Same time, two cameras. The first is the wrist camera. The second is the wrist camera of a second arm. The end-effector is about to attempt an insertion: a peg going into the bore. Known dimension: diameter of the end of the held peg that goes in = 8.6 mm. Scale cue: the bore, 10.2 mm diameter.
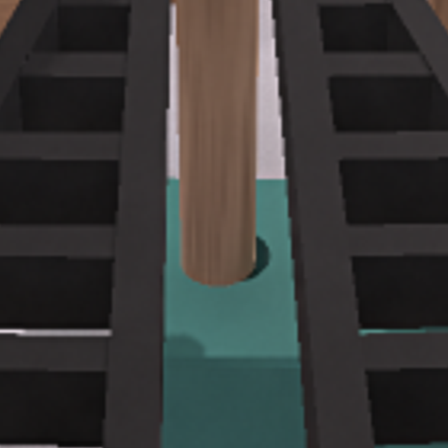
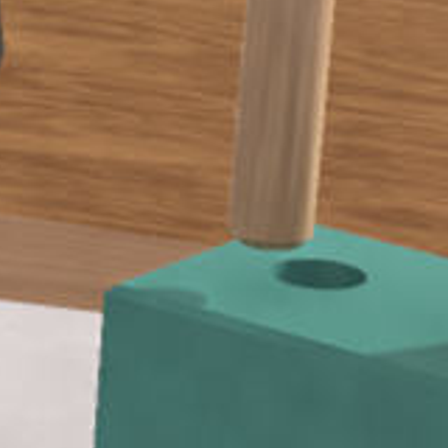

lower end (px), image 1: (218, 269)
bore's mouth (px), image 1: (228, 255)
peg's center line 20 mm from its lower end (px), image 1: (217, 131)
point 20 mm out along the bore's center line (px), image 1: (231, 125)
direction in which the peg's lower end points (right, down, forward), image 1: [0.01, 0.90, 0.44]
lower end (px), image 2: (269, 242)
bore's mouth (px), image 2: (318, 273)
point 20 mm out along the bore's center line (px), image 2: (335, 87)
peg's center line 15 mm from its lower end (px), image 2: (282, 96)
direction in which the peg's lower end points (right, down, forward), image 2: [-0.10, 0.98, 0.19]
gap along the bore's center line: 4.9 mm
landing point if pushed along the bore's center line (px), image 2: (265, 288)
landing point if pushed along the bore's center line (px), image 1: (217, 299)
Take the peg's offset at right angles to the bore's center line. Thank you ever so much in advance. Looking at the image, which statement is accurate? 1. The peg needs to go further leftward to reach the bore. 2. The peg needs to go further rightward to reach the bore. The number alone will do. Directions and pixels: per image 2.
2
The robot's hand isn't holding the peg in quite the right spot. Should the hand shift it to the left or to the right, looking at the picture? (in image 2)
It should shift it to the right.
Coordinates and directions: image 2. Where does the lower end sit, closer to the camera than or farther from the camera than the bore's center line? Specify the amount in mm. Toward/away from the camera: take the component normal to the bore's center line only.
6.2 mm closer
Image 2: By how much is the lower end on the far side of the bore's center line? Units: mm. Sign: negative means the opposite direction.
-6.2
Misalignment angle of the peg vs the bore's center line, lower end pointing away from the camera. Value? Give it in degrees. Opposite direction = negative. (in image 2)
-1
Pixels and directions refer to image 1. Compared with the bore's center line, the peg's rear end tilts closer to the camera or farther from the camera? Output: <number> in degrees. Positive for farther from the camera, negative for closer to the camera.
1
